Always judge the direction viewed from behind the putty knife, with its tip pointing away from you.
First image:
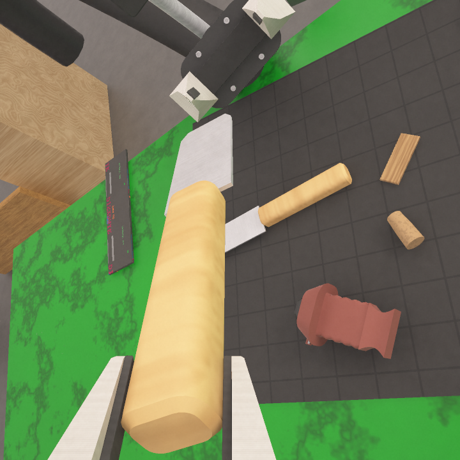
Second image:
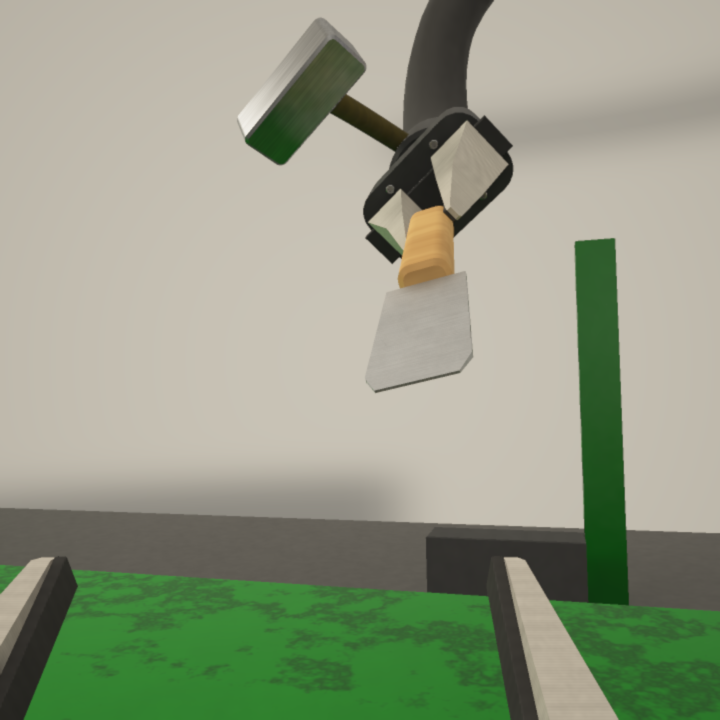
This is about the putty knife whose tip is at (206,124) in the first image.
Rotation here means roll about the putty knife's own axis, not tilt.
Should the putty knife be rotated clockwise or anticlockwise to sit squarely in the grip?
clockwise
